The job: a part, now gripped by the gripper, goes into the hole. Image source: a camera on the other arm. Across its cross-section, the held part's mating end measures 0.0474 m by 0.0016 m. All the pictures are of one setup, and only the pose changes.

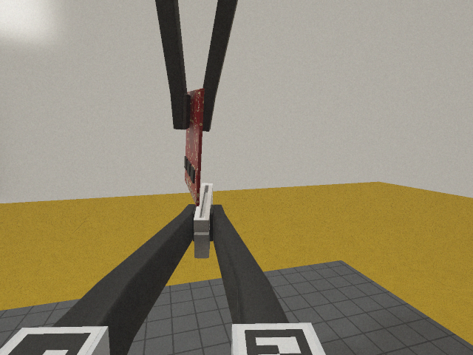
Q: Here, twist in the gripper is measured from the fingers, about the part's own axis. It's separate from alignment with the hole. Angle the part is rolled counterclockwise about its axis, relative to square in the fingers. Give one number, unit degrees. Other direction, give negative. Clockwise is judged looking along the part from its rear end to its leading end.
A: 15
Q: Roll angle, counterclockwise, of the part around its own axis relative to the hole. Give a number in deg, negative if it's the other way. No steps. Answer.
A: 15
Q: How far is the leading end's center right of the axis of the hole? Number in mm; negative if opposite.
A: -7.9
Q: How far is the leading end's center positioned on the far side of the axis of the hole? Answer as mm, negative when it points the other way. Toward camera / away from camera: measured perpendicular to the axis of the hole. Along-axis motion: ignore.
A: -2.7
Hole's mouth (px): x=204, y=198
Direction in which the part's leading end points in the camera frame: [-0.08, 0.97, 0.25]

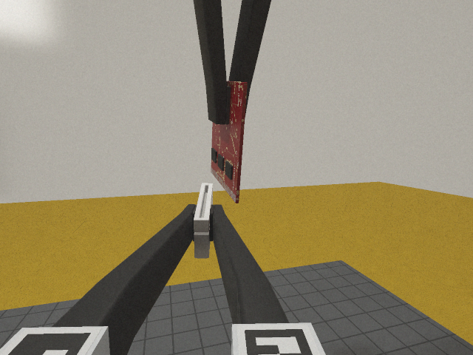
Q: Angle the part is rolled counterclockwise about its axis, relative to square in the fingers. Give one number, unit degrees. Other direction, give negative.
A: 0
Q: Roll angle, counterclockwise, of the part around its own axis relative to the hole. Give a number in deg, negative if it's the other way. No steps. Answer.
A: 17
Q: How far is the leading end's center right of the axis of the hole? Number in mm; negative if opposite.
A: 10.6
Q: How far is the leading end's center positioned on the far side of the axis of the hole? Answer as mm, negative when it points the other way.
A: -6.4
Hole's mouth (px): x=204, y=198
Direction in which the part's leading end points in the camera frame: [-0.06, 0.94, 0.34]

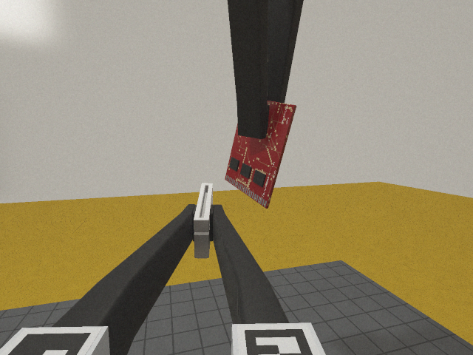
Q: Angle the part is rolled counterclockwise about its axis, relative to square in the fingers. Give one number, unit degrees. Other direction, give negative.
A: -21
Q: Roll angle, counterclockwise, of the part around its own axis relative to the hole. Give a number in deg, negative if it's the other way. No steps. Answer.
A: 28
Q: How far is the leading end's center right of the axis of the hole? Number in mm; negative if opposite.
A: 23.8
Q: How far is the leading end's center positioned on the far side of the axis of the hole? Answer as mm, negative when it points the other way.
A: 4.6
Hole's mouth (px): x=204, y=198
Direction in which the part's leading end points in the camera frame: [-0.23, 0.94, 0.24]

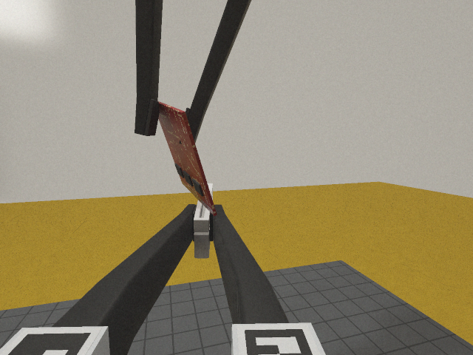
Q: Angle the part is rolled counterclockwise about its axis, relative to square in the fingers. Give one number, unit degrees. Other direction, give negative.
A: 33
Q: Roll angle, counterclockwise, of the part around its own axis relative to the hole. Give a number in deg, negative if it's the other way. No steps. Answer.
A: 28
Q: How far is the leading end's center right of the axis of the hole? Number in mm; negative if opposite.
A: -4.1
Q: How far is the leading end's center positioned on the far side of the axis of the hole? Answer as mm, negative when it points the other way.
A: -1.5
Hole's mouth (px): x=204, y=198
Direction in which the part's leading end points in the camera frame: [0.20, 0.84, 0.50]

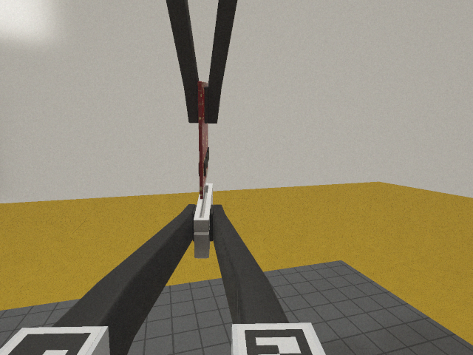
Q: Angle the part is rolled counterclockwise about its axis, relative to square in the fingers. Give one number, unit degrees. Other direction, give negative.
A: 0
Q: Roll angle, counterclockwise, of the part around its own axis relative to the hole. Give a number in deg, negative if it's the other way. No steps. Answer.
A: 0
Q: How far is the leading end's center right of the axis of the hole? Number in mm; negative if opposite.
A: 0.0
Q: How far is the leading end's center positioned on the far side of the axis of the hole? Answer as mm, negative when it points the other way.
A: 0.0
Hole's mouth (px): x=204, y=198
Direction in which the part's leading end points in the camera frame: [-0.03, 0.94, 0.33]
